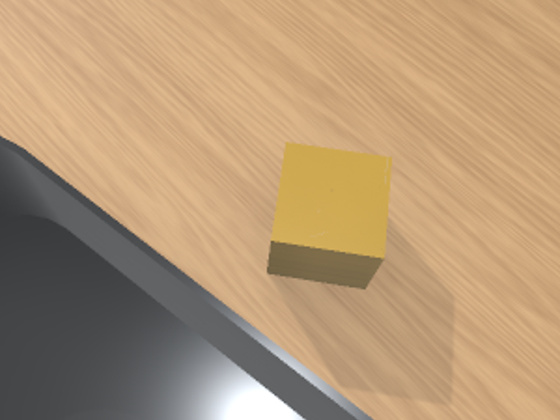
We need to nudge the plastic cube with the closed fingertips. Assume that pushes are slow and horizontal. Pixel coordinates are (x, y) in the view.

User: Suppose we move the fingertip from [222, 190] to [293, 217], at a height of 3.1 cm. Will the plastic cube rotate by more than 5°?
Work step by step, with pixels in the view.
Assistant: In the view, it goes mostly right.
The center of mass is at [326, 217]. Projected to the push's height, it's at [330, 205].
The push's line passes below the center of mass.
Pushing right, below the center of mass, turns it counterclockwise.
Answer: Yes.
